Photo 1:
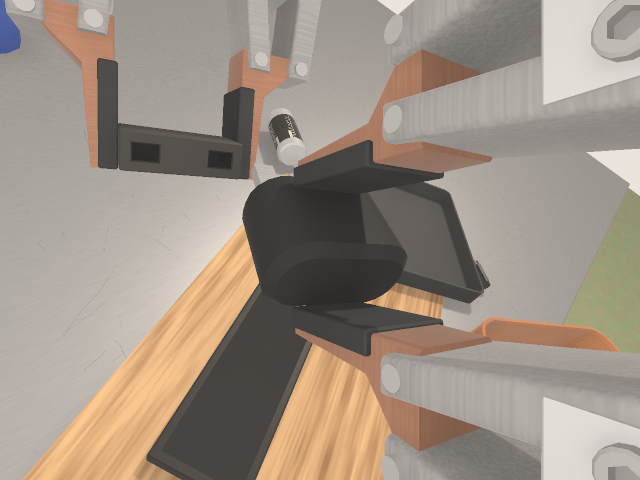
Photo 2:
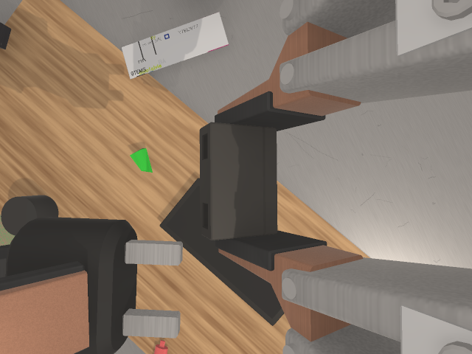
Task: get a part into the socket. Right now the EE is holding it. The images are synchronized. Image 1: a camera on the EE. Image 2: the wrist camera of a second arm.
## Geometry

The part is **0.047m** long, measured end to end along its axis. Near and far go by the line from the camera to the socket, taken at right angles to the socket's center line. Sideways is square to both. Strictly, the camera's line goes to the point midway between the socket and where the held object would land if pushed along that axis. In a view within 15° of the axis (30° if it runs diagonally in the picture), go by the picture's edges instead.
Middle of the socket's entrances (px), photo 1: (184, 156)
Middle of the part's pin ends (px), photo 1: (292, 172)
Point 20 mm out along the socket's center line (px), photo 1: (197, 167)
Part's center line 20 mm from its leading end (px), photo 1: (310, 212)
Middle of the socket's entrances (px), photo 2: (204, 181)
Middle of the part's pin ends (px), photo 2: (180, 288)
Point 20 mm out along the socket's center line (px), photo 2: (138, 181)
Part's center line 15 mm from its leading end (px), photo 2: (132, 286)
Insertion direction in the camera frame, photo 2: [0.91, 0.00, 0.41]
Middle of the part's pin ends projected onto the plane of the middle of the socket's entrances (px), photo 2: (204, 284)
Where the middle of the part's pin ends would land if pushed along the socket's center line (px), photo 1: (283, 168)

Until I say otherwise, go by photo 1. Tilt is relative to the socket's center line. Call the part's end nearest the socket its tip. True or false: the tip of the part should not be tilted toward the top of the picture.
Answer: True

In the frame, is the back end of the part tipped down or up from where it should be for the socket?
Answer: down

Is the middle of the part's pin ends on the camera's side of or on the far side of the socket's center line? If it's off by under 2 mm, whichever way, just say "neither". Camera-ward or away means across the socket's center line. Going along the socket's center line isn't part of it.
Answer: Far side

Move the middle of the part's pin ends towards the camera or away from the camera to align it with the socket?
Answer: Towards

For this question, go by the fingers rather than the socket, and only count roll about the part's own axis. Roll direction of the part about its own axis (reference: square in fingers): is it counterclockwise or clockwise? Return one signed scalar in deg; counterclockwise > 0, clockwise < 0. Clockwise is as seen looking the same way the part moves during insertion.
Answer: -2

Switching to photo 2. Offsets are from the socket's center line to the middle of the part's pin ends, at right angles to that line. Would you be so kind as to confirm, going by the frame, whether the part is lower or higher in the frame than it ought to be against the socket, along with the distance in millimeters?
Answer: Lower, 33 mm

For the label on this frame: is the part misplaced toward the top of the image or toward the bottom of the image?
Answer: Bottom

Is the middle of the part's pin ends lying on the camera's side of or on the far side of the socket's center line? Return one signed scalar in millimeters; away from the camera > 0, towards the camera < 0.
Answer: 7

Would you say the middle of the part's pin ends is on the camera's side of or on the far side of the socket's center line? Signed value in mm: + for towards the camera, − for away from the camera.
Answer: -7

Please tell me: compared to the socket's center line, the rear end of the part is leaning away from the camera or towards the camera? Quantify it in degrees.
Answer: 25° away

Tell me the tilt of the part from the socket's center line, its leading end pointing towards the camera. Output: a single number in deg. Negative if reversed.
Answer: 25

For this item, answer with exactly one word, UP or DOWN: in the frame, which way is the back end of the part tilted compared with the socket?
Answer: UP

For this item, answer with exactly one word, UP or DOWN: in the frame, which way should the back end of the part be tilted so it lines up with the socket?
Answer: DOWN
